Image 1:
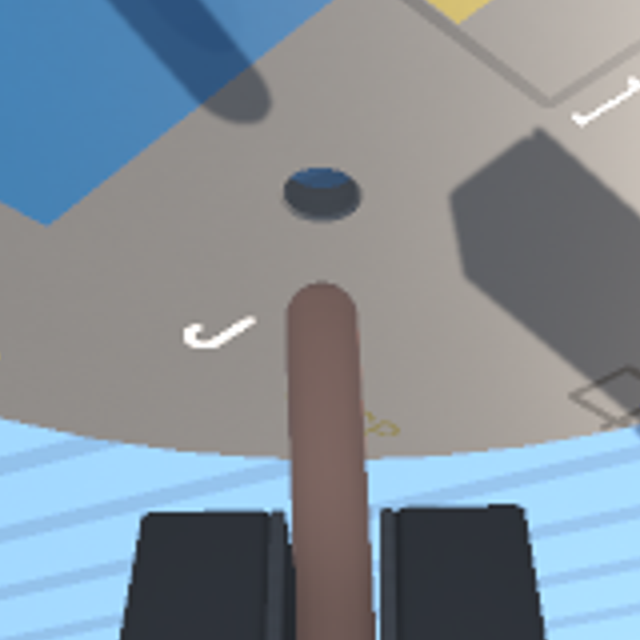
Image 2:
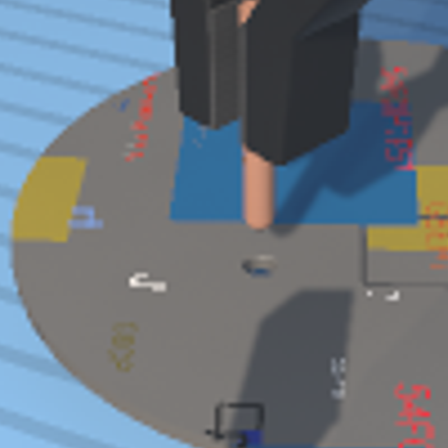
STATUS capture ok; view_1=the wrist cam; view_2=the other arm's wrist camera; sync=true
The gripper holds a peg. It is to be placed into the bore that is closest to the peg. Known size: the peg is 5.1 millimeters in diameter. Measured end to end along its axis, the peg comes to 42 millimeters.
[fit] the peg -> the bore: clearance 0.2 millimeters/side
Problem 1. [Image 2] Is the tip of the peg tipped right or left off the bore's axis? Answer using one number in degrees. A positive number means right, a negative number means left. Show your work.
Tip at (259, 226)
10 mm back along its center line: (259, 178)
If it were straight, that would be at (259, 176)
The difference has a component of 0.6 px left
At about 6.18 px/mm, that's 0.6 / 6.18 = 0.1 mm
Its rear end leans asin(0.1 / 10) = 1° that way, so its tip points right
Final answer: 1

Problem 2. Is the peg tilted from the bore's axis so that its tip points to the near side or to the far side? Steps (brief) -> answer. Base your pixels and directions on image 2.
If it were straight, the peg would be seen about 54° from end-on
It's seen about 50° from end-on
Its rear end leans 54 - 50 = 4° to the near side, so its tip points to the far side
Final answer: far side
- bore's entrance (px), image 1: (320, 195)
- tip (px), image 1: (320, 288)
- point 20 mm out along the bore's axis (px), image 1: (319, 432)
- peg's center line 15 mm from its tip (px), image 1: (329, 480)
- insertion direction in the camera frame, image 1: [-0.02, -0.88, 0.48]
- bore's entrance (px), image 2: (260, 265)
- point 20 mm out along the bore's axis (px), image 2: (260, 166)
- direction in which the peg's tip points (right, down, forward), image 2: [0.04, 0.82, 0.57]
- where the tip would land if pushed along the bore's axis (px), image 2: (259, 265)
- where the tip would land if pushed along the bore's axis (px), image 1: (320, 196)

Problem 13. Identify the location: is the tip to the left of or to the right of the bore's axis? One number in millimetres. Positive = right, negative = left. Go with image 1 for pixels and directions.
0.0
